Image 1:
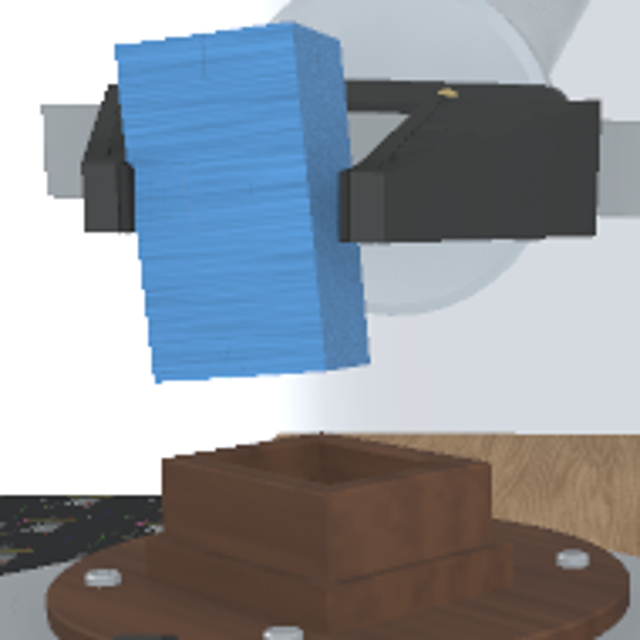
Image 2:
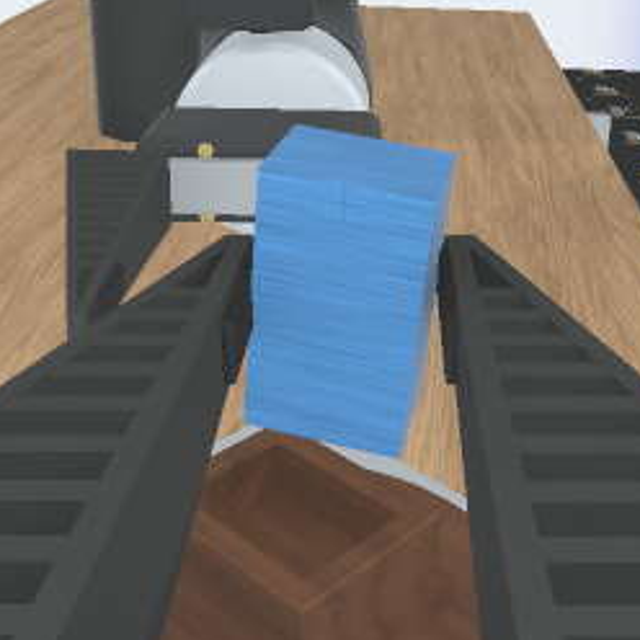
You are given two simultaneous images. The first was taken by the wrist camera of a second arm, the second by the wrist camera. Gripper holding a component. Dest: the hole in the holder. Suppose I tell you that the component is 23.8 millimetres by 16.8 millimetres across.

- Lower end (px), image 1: (264, 373)
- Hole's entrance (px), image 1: (323, 459)
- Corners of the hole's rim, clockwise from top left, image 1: (205, 456), (318, 438), (444, 462), (330, 483)
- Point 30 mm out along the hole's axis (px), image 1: (315, 236)
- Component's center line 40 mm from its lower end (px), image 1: (231, 57)
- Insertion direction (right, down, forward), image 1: [0.00, 0.96, 0.28]
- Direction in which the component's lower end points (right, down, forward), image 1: [0.08, 0.98, 0.18]
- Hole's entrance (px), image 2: (289, 501)
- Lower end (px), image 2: (335, 407)
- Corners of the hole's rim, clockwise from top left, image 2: (181, 492), (278, 439), (399, 511), (303, 577)
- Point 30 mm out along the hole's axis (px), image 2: (289, 326)
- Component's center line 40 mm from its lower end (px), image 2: (360, 172)
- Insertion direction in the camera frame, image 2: [-0.03, 0.93, 0.37]
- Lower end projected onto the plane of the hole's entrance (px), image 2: (333, 476)
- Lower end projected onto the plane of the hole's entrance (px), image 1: (268, 468)
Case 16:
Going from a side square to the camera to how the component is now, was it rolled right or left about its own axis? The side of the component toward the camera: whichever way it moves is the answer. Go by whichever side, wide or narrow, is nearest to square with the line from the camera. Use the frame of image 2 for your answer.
Left
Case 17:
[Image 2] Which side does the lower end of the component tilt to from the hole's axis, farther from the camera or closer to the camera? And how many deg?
Farther, 5°
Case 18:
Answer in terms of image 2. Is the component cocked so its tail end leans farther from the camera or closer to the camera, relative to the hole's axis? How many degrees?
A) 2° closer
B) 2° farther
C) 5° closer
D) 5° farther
C
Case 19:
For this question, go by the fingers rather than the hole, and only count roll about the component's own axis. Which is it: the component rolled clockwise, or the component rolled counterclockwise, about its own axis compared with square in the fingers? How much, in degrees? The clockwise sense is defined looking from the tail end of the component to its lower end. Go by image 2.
Clockwise, 12°
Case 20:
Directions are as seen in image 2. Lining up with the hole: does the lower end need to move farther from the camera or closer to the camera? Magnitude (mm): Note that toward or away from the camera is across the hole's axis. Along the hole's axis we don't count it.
Closer, 6 mm
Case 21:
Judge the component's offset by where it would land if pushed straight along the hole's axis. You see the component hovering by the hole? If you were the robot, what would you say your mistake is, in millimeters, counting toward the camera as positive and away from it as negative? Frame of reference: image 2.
-6 mm
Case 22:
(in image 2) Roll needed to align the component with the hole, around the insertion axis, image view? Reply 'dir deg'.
cw 30
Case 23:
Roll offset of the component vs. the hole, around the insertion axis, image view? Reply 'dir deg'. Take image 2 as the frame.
ccw 30
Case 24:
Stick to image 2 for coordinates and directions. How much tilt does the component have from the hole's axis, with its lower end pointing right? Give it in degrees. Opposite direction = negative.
-4
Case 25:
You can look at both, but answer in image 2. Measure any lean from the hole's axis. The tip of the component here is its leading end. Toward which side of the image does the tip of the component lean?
Left
